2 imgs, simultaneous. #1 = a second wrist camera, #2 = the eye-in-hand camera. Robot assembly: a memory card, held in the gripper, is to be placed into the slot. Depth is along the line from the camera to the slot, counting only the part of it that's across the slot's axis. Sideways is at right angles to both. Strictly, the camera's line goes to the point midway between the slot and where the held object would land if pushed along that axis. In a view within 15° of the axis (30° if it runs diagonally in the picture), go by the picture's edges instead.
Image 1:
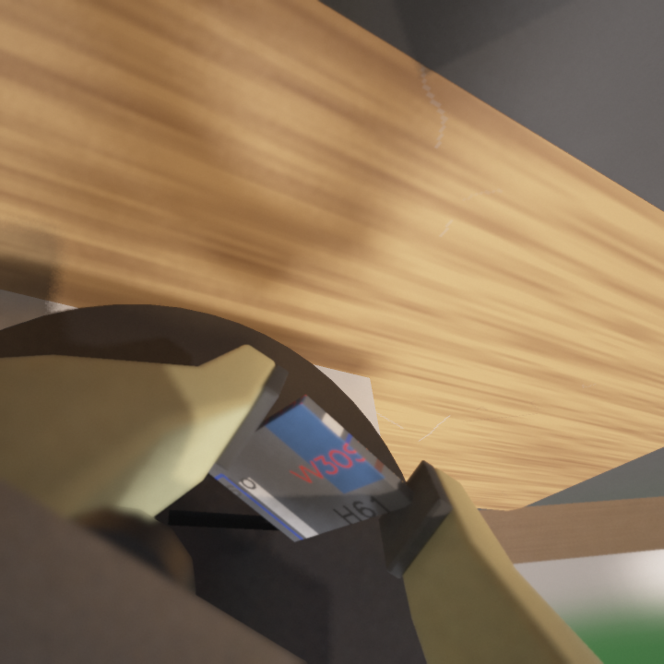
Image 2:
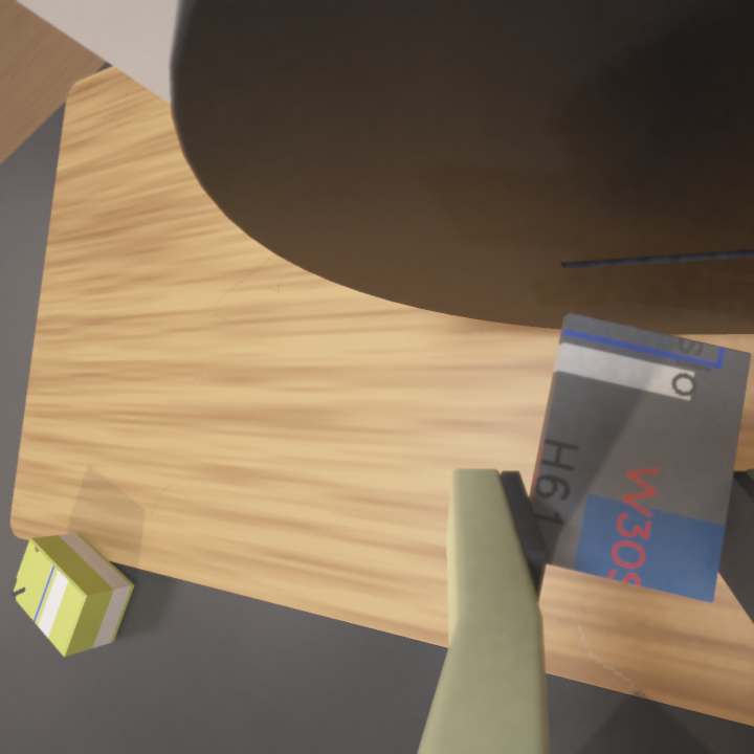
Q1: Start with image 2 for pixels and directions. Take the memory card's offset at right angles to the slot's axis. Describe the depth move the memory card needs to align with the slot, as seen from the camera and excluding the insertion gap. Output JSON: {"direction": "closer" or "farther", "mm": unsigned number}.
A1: {"direction": "closer", "mm": 1}

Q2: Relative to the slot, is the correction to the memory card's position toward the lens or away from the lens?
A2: Toward the lens

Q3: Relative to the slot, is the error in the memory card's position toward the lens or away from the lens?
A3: Away from the lens

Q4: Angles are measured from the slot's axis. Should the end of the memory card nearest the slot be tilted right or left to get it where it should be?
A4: left

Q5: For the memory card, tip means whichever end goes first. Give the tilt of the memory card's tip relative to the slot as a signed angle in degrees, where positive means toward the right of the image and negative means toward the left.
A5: +6°

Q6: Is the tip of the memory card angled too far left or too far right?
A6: Too far right

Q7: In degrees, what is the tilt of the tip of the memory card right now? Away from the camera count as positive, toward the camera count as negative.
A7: +5°
